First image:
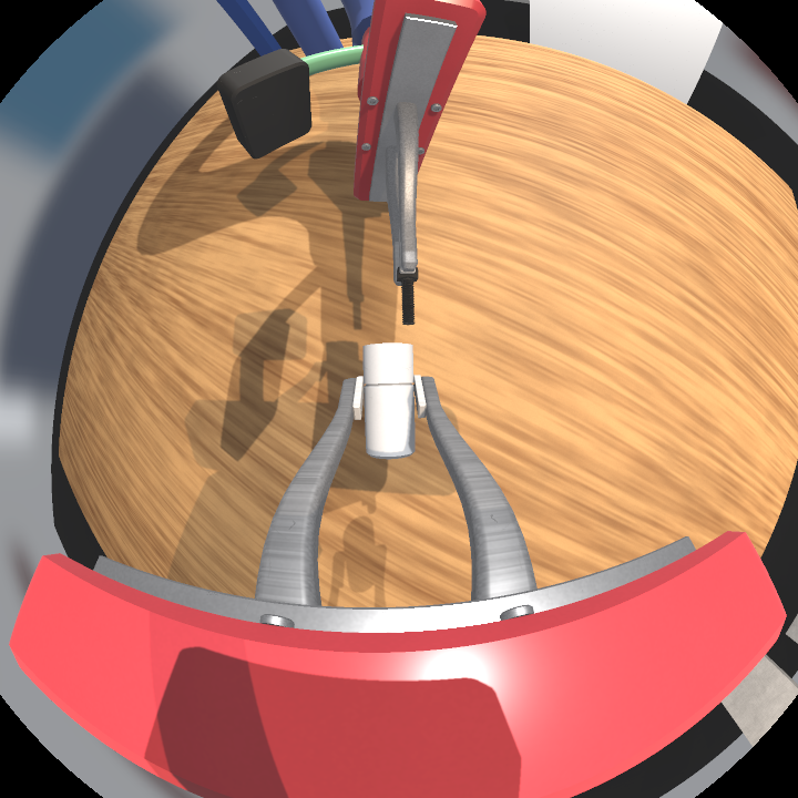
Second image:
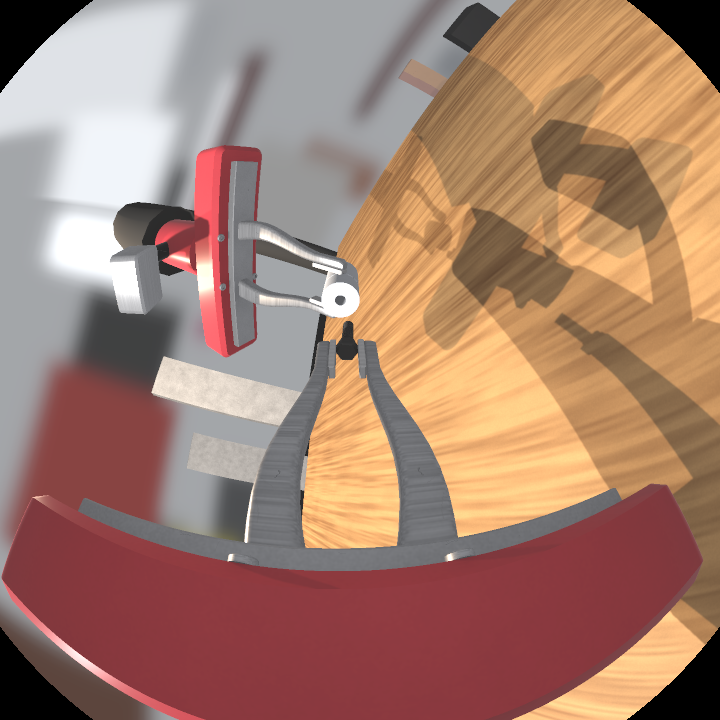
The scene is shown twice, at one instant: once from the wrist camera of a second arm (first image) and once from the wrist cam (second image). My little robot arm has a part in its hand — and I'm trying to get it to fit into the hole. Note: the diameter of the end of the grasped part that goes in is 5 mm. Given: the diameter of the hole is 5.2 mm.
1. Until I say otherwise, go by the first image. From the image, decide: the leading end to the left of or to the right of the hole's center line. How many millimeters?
Right, 8.0 mm

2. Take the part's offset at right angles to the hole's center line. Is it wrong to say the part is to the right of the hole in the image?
No

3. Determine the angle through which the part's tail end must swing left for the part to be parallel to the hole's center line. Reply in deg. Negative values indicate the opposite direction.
0

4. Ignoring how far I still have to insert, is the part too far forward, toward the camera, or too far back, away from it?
It's too far back.

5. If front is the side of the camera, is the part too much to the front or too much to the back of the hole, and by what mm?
Too much to the back, 5.2 mm.

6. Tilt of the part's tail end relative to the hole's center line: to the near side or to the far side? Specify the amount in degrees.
Near side, 1°
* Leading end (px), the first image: (408, 324)
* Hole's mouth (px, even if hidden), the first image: (387, 346)
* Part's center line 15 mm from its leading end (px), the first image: (407, 286)
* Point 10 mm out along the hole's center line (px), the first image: (387, 319)
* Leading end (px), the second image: (348, 325)
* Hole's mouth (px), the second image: (340, 300)
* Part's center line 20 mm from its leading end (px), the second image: (346, 348)
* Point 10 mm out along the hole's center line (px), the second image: (339, 309)
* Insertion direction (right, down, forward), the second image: [-0.03, -0.57, 0.82]
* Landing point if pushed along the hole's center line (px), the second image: (348, 316)
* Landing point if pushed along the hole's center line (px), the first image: (409, 347)
